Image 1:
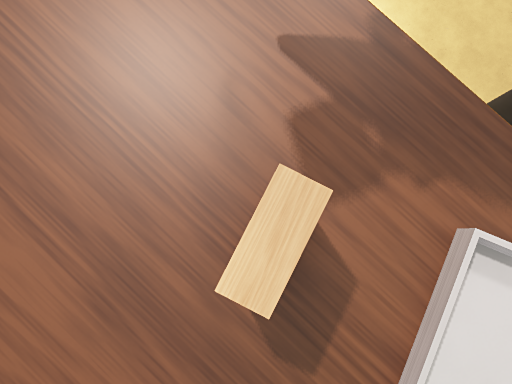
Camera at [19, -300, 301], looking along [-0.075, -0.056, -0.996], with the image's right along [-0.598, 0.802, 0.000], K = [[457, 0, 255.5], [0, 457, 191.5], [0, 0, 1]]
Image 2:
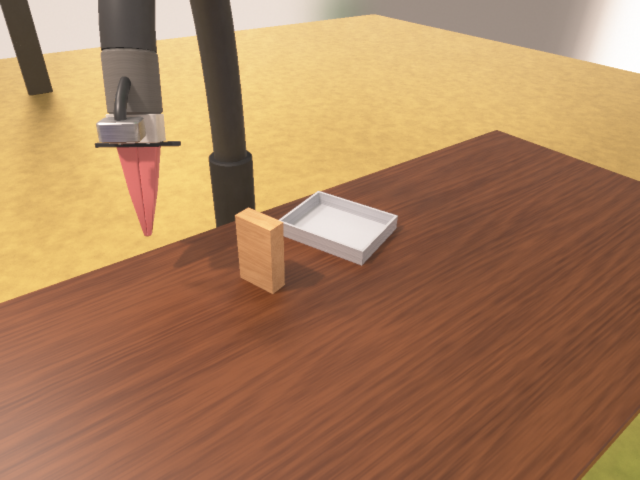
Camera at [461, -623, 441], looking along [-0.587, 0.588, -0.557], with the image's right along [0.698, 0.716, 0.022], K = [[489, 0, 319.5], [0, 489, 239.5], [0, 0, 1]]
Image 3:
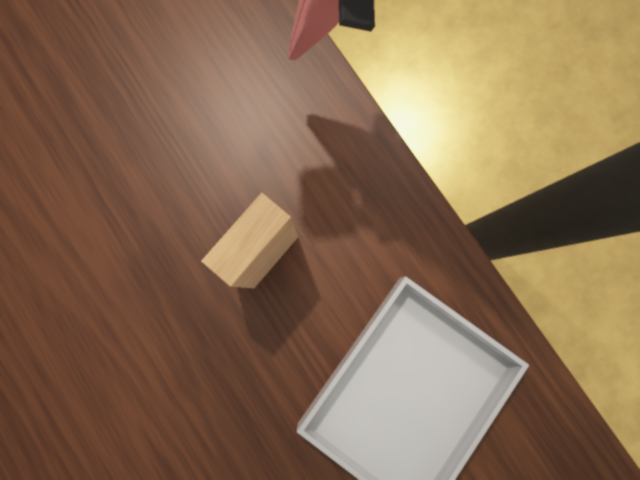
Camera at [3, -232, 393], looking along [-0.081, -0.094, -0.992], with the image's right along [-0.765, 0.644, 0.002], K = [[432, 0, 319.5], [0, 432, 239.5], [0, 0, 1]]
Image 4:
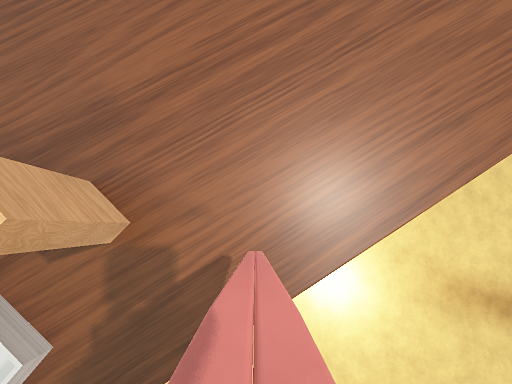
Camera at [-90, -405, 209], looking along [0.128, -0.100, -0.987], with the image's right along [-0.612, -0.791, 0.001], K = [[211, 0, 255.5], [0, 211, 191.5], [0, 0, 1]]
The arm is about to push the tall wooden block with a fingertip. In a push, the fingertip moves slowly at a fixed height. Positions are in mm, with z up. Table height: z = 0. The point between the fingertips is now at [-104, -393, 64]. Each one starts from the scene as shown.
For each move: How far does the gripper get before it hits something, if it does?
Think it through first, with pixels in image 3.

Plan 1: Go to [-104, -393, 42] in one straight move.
Path of the gripper's tip: [291, 55] to [293, 69]
Height above the table: 64 mm to 42 mm
Nothing is in the way.
Answer: All the way

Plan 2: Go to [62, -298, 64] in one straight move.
Path of the gripper's tip: [291, 55] to [203, 278]
Height above the table: 64 mm to 64 mm
After 121 mm, a finger hits the tall wooden block at [258, 197].
Answer: About 121 mm

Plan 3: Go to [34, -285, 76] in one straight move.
Path of the gripper's tip: [291, 55] to [240, 266]
Height above the table: 64 mm to 76 mm
After 115 mm, a finger hits the tall wooden block at [261, 193].
Answer: About 115 mm

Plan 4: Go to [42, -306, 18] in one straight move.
Path of the gripper's tip: [291, 55] to [229, 257]
Height above the table: 64 mm to 18 mm
After 116 mm, a finger hits the tall wooden block at [261, 193].
Answer: About 116 mm
